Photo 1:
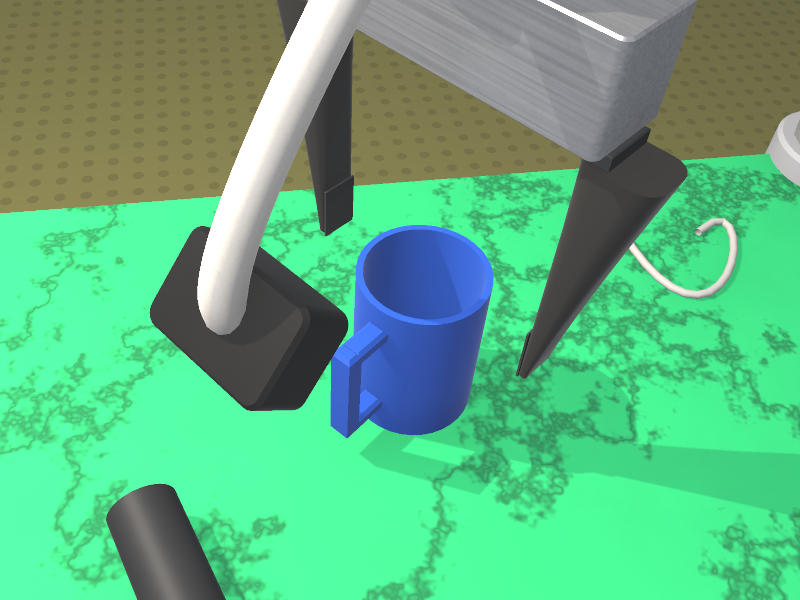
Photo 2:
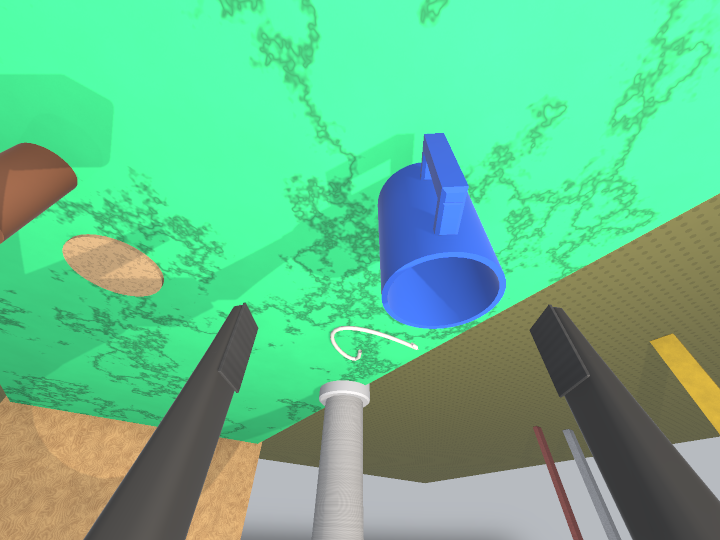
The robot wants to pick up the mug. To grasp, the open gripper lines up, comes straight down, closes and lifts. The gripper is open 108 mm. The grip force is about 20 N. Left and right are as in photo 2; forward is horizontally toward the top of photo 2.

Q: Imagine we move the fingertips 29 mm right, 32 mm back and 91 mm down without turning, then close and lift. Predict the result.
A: It's held firmly, and lifts cleanly.

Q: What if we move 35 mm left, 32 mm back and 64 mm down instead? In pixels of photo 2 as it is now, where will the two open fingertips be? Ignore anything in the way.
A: (239, 259) and (414, 259)

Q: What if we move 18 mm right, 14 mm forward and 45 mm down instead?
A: (310, 215) and (551, 215)

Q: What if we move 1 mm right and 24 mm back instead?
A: (269, 346) and (515, 349)

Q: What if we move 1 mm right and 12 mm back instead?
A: (262, 332) and (526, 334)

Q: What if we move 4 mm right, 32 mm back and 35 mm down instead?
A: (293, 296) and (492, 297)

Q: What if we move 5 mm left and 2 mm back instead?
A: (241, 318) and (521, 320)

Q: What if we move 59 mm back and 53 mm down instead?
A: (299, 300) and (464, 301)

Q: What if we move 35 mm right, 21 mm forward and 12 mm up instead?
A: (337, 310) and (708, 313)
